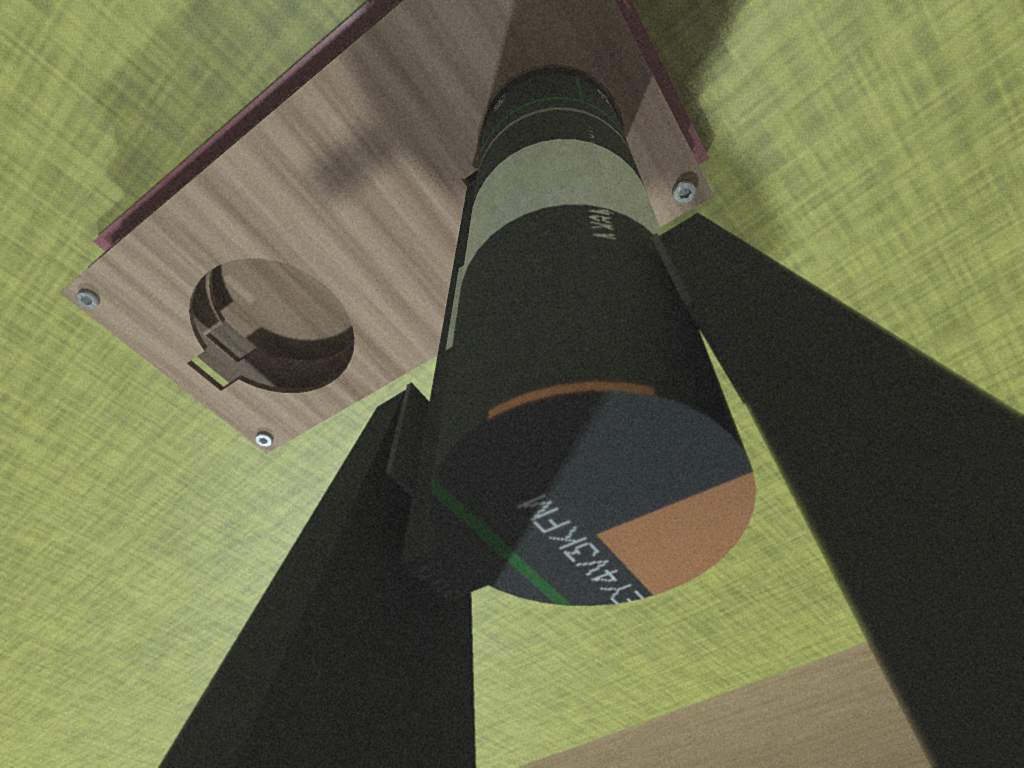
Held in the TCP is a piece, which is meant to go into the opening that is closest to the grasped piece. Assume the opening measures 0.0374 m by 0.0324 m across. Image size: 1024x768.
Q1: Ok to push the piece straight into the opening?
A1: Yes. It's lined up and straight, so slide it straight in.
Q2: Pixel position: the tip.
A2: (551, 148)
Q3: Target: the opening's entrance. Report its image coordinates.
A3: (550, 144)
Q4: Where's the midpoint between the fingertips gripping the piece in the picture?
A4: (552, 353)
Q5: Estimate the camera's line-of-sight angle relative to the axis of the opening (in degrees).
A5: 18.4
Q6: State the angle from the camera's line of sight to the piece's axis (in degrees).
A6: 18.7
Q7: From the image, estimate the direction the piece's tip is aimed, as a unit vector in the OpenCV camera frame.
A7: [0.01, -0.62, 0.78]
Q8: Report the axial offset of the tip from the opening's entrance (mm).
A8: 2.8
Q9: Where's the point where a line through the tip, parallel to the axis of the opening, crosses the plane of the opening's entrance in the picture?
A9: (551, 144)
